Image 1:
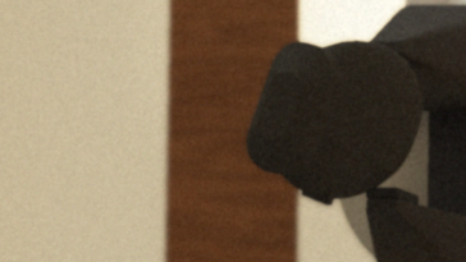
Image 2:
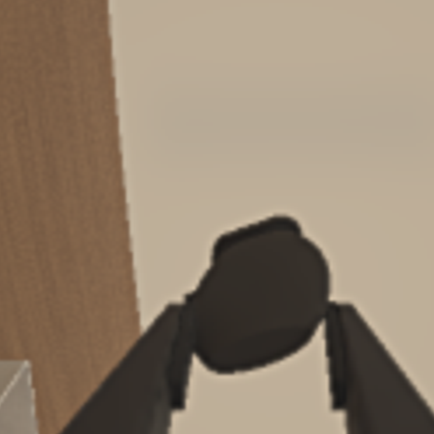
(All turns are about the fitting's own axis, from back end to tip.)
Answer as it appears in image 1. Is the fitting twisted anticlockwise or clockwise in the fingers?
clockwise
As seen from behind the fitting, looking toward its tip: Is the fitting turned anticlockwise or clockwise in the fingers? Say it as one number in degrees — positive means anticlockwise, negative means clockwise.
+19.6
